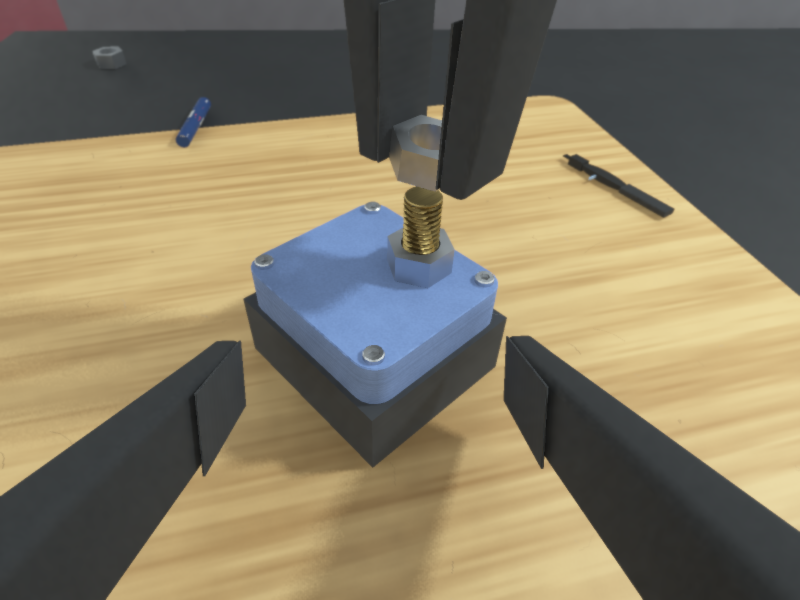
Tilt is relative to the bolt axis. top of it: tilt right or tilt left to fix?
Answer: left

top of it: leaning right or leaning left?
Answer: right

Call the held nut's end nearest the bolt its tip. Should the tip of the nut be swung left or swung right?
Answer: It should be swung right.

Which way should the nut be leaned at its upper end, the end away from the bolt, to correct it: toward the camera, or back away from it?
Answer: Back away from it

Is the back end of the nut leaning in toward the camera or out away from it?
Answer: toward

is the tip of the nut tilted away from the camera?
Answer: yes
